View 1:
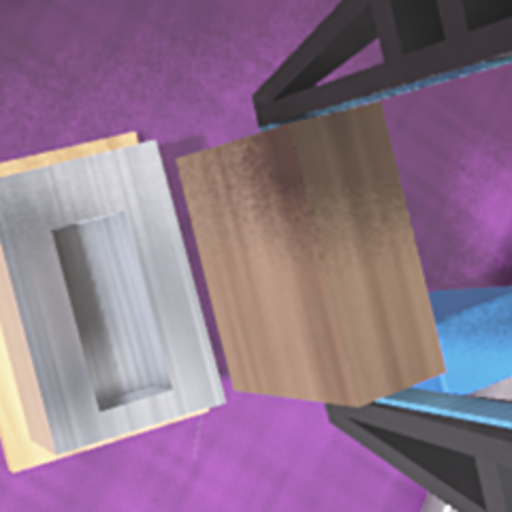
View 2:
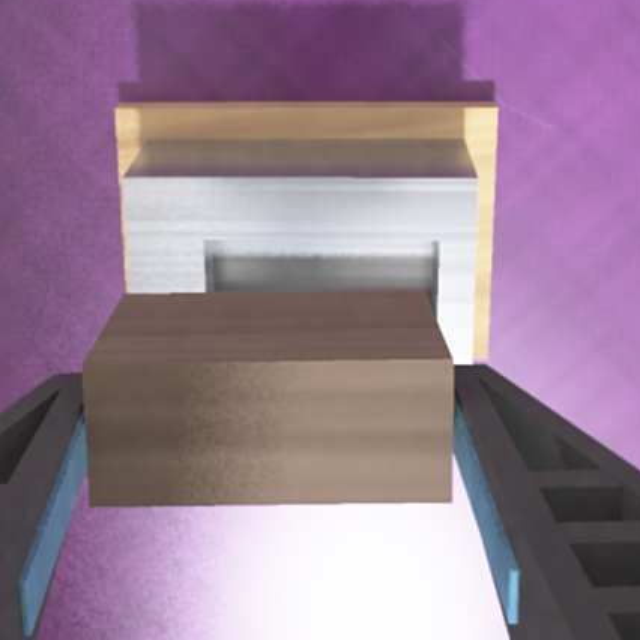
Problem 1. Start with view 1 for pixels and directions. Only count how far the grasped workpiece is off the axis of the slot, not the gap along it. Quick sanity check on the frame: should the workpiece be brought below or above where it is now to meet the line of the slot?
Below

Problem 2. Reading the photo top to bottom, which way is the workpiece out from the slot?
Toward the top

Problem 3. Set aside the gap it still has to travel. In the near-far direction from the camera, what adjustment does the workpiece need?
Move it nearer the camera.

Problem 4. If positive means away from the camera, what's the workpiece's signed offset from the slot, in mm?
+7.8 mm

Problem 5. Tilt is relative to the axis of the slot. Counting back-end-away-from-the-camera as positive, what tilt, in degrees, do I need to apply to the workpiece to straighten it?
-8 degrees

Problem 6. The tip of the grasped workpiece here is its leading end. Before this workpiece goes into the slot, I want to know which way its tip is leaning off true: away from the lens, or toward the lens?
Toward the lens
